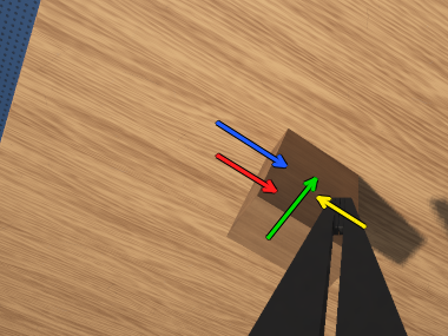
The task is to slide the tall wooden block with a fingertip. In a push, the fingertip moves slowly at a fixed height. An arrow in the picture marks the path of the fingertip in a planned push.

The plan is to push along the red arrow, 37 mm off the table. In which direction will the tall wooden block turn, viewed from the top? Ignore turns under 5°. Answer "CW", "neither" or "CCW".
CCW
